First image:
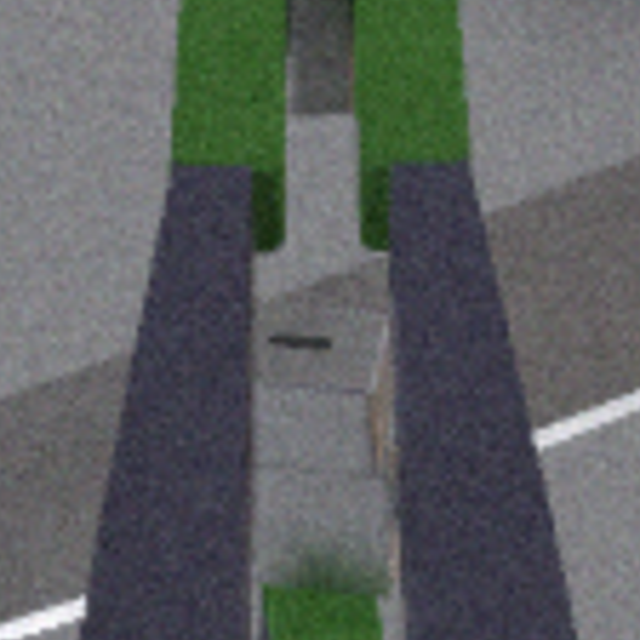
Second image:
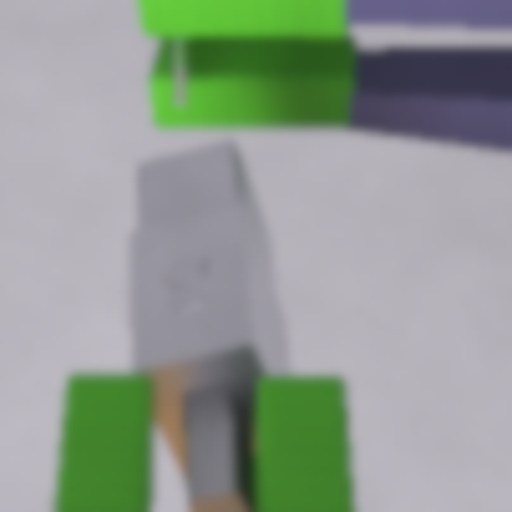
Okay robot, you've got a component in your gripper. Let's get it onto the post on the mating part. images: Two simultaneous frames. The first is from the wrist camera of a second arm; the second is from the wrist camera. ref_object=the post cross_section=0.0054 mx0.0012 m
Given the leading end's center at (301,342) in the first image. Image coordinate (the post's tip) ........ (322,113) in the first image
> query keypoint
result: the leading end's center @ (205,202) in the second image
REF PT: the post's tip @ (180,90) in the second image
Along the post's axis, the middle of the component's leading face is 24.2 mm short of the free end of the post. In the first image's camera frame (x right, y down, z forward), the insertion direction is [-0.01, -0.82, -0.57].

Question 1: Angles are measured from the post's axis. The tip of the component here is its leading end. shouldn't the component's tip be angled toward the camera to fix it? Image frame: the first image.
yes
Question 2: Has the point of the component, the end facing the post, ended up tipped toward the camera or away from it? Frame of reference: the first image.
Away from it
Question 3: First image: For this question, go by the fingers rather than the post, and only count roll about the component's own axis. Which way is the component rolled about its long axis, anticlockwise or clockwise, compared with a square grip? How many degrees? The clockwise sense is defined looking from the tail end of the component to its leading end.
17° anticlockwise
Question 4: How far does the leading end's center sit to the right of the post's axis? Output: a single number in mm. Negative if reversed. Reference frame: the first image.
-3
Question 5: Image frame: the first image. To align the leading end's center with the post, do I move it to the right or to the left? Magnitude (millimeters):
3 mm right
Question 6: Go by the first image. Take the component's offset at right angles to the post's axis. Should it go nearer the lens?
No
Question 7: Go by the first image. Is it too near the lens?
Yes
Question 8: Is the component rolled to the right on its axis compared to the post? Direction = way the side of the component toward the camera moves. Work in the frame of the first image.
no
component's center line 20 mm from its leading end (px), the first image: (315,485)
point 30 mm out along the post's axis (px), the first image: (329,358)
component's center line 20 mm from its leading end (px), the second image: (213,340)
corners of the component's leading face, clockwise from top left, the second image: (134,162), (234,135), (273,240), (178,264)
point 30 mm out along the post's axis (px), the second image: (176,259)
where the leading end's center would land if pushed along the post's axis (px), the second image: (205,69)
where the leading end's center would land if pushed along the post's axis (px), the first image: (291,139)
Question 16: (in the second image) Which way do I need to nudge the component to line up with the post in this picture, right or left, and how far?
Left, 3 mm
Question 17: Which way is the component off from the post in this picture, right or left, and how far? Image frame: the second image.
Right, 3 mm
